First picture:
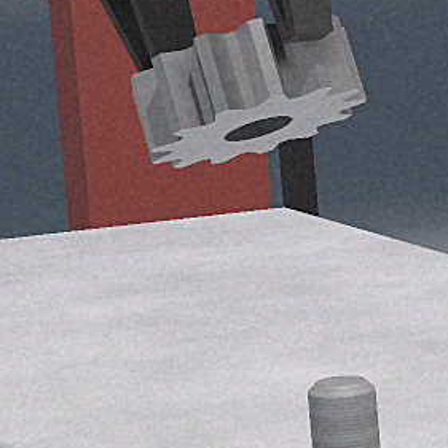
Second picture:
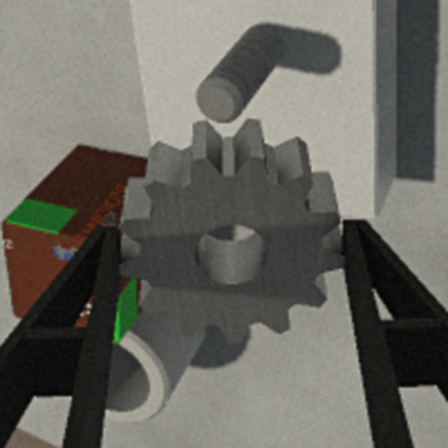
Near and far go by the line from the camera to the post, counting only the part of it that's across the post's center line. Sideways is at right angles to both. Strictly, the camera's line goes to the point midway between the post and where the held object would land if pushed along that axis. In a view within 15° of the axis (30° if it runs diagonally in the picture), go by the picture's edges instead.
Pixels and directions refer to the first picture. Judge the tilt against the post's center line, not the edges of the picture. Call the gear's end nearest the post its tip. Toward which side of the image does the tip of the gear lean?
Right

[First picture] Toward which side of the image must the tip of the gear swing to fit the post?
Left

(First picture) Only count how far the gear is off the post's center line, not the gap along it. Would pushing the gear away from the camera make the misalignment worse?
Yes

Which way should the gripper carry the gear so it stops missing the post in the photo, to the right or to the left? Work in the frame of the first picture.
It should carry it to the right.

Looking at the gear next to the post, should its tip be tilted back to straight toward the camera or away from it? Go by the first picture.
Its tip should be tilted back away from the camera.

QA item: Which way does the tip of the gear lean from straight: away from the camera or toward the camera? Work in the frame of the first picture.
The tip leans 17° toward the camera.
